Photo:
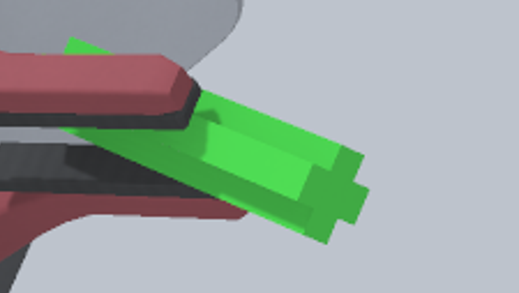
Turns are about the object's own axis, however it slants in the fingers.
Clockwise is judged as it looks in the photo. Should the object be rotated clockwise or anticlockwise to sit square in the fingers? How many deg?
Clockwise, 21 degrees
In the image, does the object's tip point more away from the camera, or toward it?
Toward
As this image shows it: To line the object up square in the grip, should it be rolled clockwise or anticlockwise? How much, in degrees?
Clockwise, 21 degrees
